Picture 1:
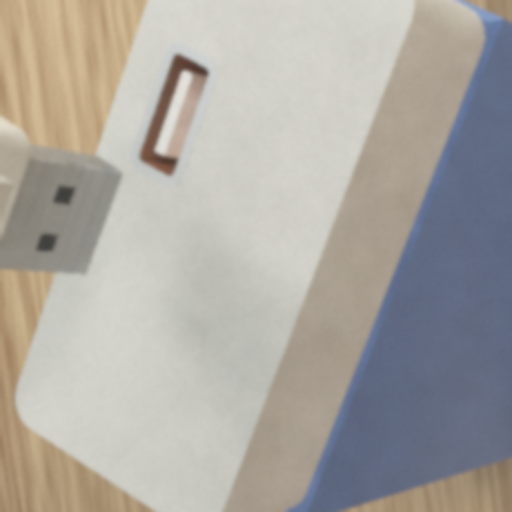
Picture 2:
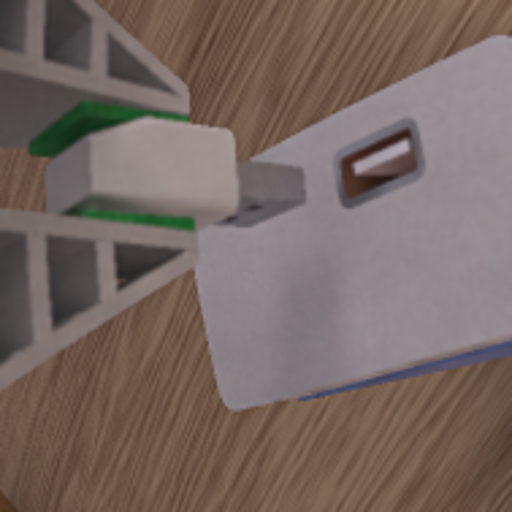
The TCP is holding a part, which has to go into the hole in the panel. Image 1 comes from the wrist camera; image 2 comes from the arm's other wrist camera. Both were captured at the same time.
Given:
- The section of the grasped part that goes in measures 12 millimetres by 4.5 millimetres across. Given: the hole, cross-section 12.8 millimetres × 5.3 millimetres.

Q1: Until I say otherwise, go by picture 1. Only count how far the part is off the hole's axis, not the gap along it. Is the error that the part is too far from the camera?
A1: Yes
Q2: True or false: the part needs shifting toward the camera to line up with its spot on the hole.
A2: True
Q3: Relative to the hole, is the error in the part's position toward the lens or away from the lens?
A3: Away from the lens
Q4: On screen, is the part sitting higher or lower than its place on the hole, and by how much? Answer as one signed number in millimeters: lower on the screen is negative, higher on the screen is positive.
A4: -11.9 mm
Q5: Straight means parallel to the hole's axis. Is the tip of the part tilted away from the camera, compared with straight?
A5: No
